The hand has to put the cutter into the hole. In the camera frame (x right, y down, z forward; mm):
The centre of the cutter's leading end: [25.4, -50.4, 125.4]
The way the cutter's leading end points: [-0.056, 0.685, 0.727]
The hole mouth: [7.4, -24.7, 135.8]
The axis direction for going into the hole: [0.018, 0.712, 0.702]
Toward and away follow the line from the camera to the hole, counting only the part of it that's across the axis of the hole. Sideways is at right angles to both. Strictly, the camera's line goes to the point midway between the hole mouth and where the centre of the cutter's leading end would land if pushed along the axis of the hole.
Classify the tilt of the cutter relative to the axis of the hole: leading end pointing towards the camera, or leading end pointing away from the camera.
Away
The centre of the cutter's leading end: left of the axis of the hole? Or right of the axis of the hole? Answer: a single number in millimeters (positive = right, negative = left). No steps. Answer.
17
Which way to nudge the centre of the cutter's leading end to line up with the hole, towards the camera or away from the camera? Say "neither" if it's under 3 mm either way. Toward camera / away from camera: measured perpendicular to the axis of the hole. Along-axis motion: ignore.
Towards
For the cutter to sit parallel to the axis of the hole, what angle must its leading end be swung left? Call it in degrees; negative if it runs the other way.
-4
